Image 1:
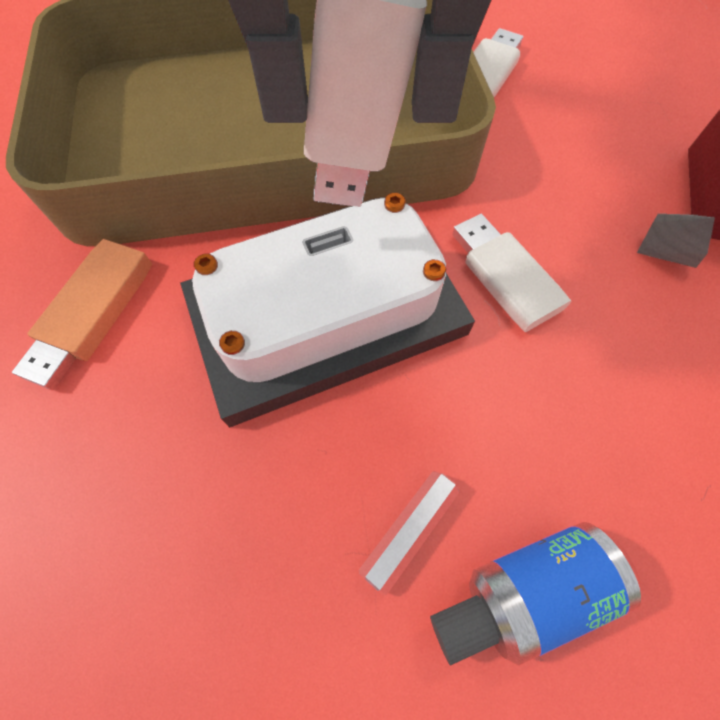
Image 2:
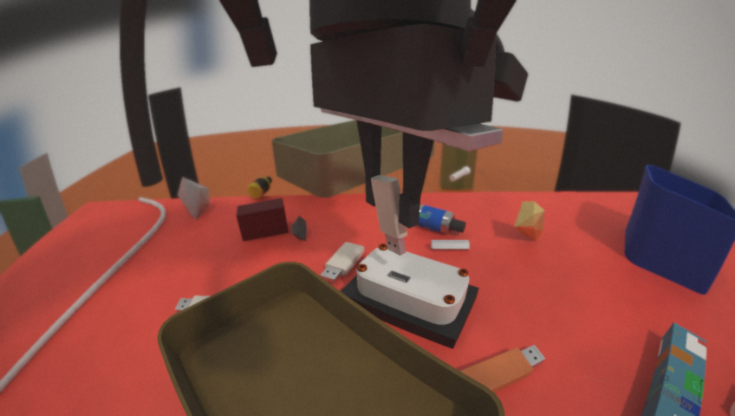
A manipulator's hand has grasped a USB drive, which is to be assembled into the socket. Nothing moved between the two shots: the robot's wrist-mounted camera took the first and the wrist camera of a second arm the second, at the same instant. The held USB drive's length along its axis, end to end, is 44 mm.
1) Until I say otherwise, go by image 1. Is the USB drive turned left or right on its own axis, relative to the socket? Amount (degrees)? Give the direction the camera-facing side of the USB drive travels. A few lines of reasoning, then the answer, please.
Across its leading end, its midline runs from (313, 194) to (360, 201)
Matched to the socket, that would run from (315, 201) to (359, 195)
So it's rolled about 23° left
=> 23° left
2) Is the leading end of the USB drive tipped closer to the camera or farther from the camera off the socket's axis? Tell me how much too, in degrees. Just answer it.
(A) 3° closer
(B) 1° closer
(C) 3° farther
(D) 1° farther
A
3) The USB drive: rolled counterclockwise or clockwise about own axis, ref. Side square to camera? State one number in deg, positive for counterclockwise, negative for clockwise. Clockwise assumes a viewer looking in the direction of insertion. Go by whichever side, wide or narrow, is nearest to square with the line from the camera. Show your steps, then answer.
Across its leading end, its midline runs from (313, 194) to (360, 201)
Square to the camera, that would run from (314, 193) to (360, 203)
So it's rolled about 6° counterclockwise
=> +6
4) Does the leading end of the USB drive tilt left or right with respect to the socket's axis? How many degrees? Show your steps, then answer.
Leading end at (337, 198)
30 mm back along its center line: (358, 76)
If it were straight, that would be at (330, 81)
The difference has a component of 29.2 px right
At about 5.19 px/mm, that's 29.2 / 5.19 = 5.6 mm
Its top leans asin(5.6 / 30) = 11° that way, so its leading end points left
=> 11° left
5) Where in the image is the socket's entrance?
(327, 240)
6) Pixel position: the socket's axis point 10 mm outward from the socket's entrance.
(325, 216)
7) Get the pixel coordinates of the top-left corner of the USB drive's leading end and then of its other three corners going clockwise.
(314, 188), (360, 195), (361, 207), (313, 201)
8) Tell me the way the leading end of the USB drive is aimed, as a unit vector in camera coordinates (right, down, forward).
[-0.18, 0.47, 0.86]
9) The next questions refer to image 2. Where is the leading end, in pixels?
(396, 251)
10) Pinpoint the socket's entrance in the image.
(398, 276)
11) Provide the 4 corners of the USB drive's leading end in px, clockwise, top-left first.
(387, 249), (393, 246), (406, 252), (400, 256)
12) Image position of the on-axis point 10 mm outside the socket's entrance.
(399, 263)
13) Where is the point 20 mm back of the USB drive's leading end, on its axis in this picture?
(391, 220)
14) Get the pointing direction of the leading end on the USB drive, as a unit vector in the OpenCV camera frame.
[0.19, 0.92, 0.35]
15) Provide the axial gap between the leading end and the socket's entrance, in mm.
17.0
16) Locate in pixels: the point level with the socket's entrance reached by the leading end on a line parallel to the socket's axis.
(395, 273)
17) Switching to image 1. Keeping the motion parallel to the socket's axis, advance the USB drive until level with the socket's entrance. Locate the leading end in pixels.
(340, 242)
